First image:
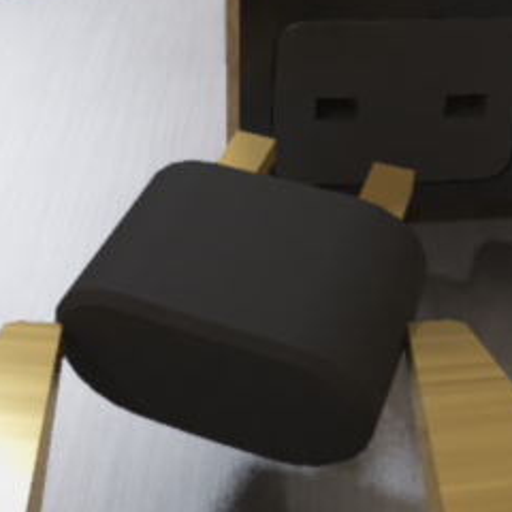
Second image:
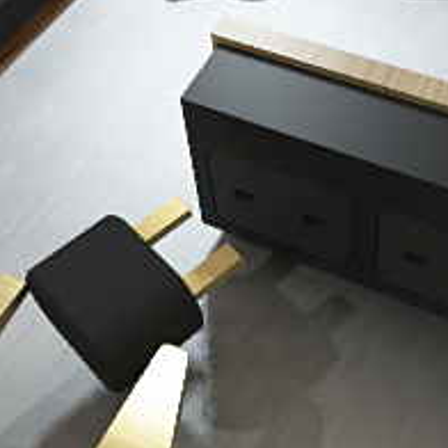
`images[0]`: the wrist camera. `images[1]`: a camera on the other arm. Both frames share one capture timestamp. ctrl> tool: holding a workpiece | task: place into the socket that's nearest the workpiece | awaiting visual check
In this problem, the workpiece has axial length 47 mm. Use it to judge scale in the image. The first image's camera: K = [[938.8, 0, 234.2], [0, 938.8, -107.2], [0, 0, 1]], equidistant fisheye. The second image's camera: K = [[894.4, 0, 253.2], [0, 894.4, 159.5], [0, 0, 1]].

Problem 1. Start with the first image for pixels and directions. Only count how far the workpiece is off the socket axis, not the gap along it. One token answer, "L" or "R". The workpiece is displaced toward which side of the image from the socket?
L

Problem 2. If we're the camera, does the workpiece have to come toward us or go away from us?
away from us

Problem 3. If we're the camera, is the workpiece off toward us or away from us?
toward us

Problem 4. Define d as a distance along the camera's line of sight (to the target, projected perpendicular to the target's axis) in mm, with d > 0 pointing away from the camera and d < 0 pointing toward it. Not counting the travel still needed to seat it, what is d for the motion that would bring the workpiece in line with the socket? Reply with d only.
4.1

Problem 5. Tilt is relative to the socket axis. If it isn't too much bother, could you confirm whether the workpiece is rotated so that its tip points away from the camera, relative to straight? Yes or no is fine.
Yes

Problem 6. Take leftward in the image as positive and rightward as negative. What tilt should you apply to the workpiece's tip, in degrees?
21°

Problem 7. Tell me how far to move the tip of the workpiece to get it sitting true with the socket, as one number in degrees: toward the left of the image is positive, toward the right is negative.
21°
